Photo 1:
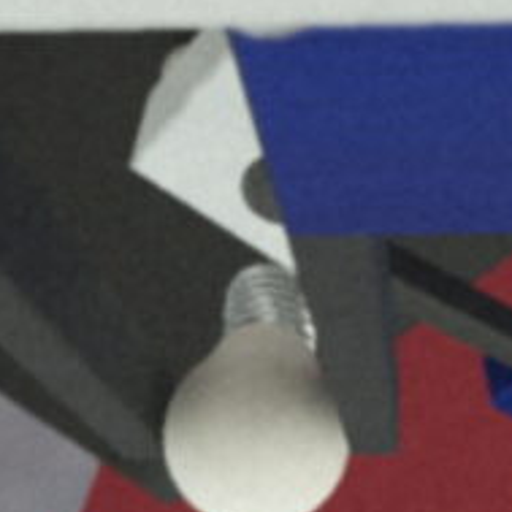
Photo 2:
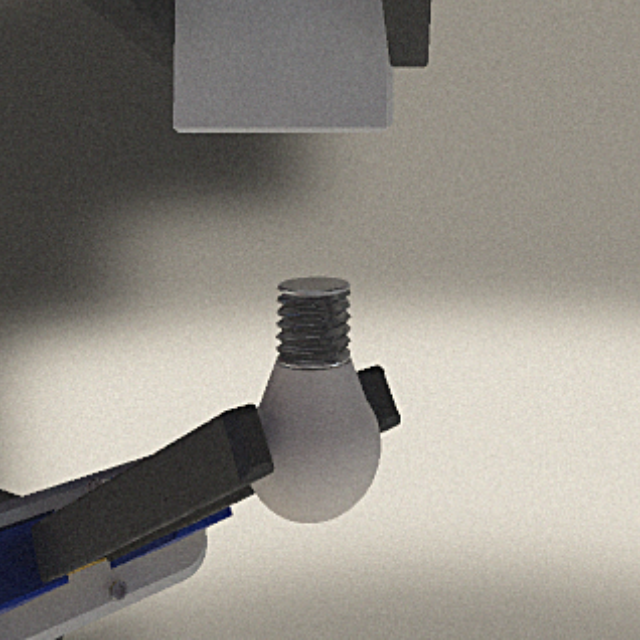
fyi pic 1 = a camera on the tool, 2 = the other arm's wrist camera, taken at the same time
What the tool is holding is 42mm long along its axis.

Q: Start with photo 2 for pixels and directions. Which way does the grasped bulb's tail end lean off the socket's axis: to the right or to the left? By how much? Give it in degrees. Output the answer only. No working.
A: right, 0.1°
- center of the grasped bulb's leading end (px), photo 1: (273, 296)
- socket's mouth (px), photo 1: (284, 189)
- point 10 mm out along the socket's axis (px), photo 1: (280, 225)
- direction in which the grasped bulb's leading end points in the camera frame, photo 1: [0.00, -0.72, 0.69]
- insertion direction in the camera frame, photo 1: [0.00, -0.72, 0.70]
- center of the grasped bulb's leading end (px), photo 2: (313, 283)
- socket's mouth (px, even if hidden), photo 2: (317, 129)
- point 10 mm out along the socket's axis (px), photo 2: (316, 183)
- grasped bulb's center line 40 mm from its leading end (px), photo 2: (312, 504)
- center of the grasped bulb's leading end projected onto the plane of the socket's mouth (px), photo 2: (315, 129)
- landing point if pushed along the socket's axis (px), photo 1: (286, 188)

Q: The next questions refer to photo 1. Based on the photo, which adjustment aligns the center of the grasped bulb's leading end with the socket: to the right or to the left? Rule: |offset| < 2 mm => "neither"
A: neither
